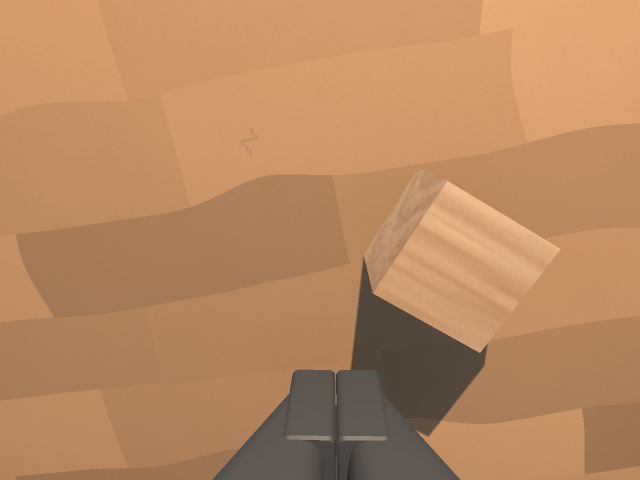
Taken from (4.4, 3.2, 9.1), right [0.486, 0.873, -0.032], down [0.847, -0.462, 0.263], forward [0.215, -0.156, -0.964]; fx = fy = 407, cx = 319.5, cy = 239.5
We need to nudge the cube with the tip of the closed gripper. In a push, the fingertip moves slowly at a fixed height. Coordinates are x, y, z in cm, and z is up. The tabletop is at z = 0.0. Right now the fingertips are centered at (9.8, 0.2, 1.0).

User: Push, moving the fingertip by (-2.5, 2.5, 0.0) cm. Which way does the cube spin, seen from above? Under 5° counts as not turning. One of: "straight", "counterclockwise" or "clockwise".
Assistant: clockwise
